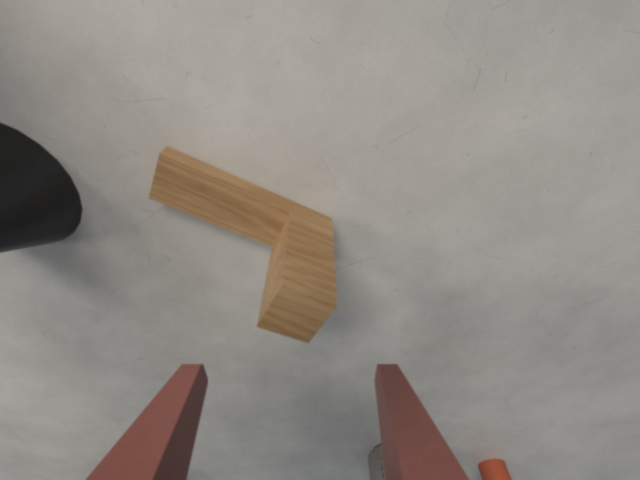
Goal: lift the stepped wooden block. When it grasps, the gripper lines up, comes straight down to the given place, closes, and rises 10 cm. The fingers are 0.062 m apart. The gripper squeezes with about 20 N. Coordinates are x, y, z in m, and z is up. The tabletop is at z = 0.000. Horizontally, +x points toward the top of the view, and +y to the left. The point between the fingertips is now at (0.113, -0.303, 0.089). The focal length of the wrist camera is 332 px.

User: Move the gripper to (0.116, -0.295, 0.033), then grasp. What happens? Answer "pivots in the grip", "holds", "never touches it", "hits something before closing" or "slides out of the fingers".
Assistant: holds

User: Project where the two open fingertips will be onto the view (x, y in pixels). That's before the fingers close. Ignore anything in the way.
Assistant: (219, 266) and (344, 266)

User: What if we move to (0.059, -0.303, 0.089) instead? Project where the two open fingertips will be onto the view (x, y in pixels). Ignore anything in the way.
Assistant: (229, 439) and (364, 439)

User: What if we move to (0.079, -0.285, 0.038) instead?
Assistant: (209, 323) and (323, 323)
